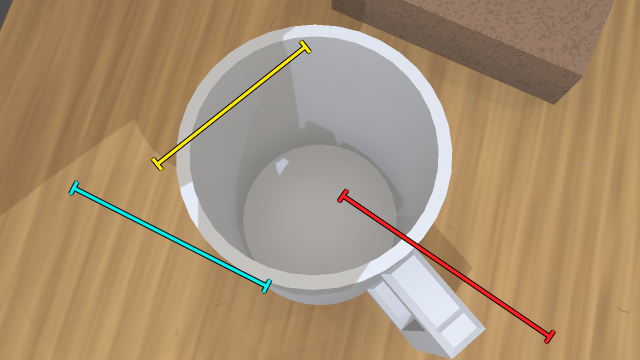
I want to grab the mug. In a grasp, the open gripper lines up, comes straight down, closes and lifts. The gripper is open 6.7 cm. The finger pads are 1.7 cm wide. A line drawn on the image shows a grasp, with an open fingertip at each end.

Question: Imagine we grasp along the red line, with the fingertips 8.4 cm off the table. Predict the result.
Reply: It's held firmly, and lifts cleanly.
